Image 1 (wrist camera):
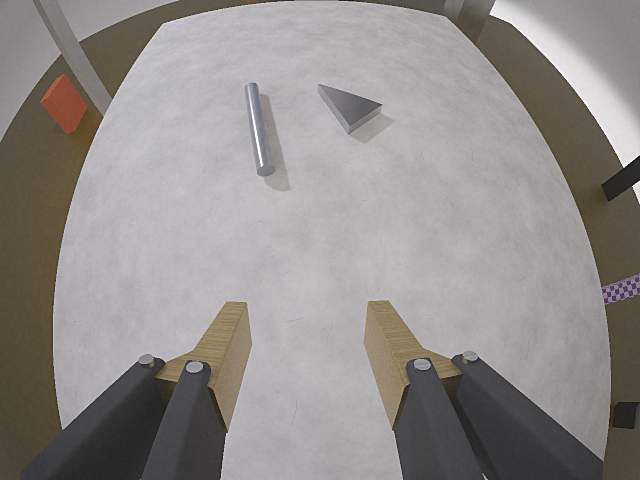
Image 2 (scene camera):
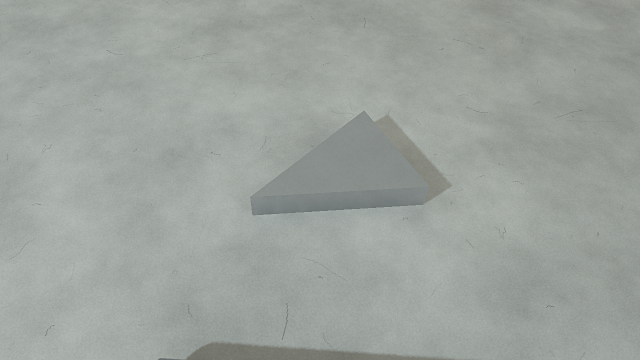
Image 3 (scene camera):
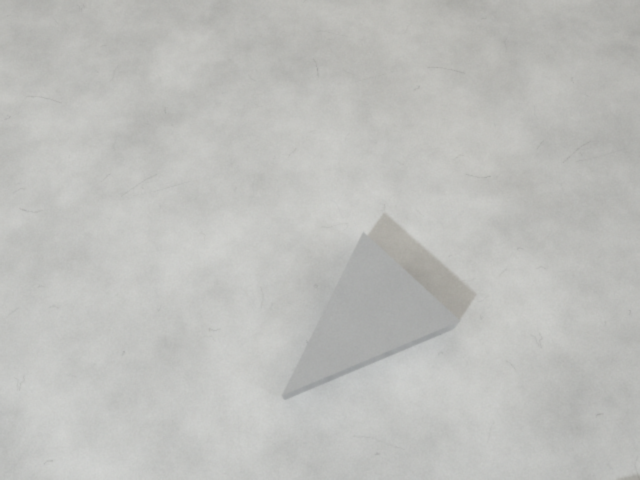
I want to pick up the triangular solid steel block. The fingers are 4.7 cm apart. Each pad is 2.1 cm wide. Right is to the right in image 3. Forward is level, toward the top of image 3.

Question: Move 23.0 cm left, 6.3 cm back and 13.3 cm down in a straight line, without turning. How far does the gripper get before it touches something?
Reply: All the way
